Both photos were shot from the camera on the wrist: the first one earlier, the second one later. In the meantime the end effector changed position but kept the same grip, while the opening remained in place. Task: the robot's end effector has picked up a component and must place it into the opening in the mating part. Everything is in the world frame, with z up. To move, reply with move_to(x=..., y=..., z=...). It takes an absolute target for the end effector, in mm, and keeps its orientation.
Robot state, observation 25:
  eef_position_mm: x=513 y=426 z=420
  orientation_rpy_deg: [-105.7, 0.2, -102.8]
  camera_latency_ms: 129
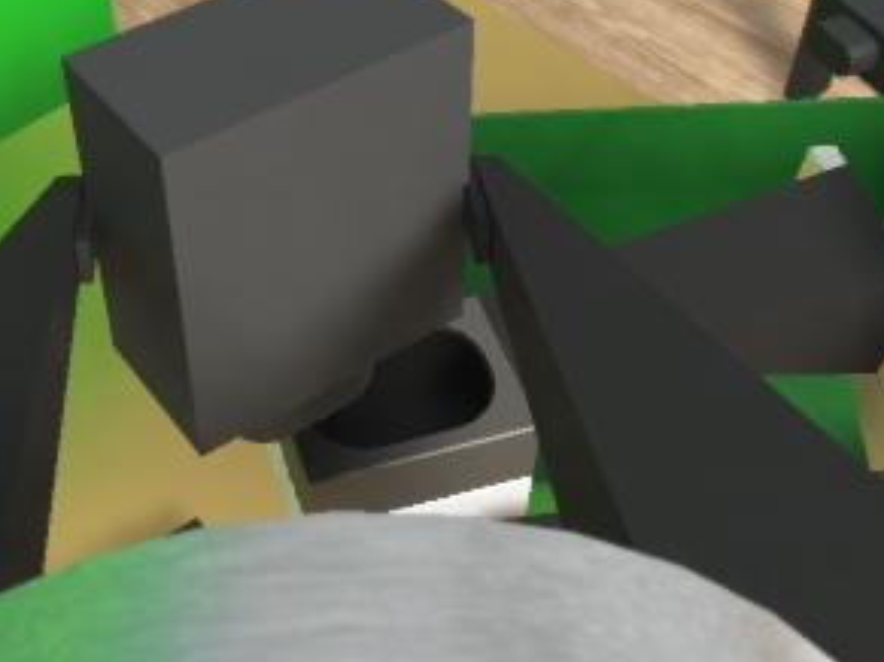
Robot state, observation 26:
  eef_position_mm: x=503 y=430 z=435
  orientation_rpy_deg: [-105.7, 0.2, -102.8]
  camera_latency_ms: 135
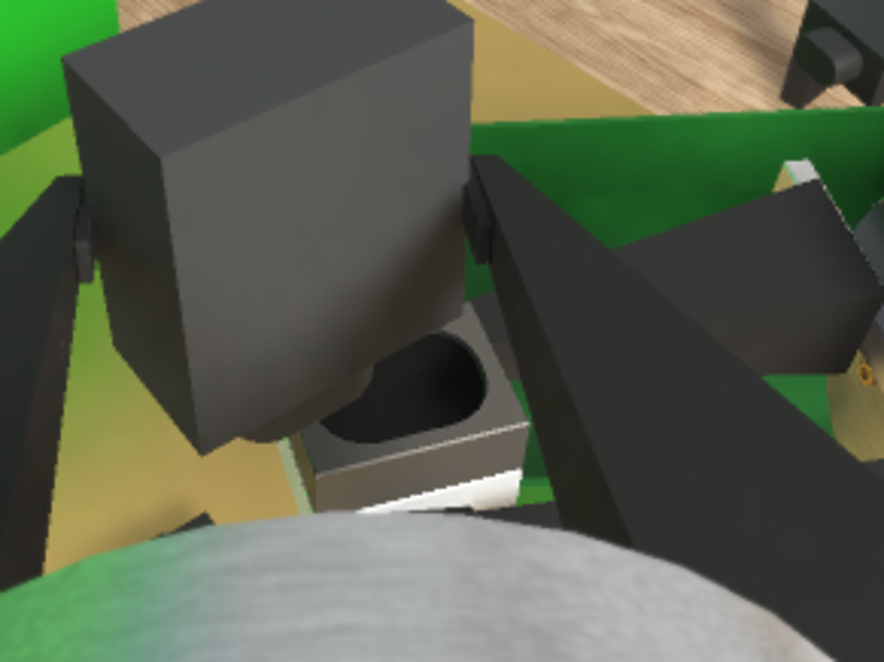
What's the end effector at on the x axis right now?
503 mm
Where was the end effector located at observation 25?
x=513 y=426 z=420
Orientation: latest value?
[-105.7, 0.2, -102.8]
